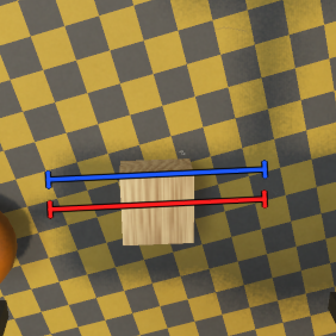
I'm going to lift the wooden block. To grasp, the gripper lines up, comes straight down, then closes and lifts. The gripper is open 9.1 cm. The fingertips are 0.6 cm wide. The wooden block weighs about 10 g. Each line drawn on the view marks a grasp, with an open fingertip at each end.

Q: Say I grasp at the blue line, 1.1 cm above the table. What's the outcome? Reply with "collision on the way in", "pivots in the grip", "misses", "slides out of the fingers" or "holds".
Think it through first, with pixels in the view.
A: Open fingertips: [48, 179] and [264, 169]
Way in: clear.
The fingers overlap it by 0.7 cm from their tips.
Width at the pads: 2.9 cm
Once gripped, the pads press on it head-on.
Weight: about 10 g
Center of mass: [156, 201], 1.5 cm horizontally from the middle of where it's gripped
The pads can hold that.
Answer: holds
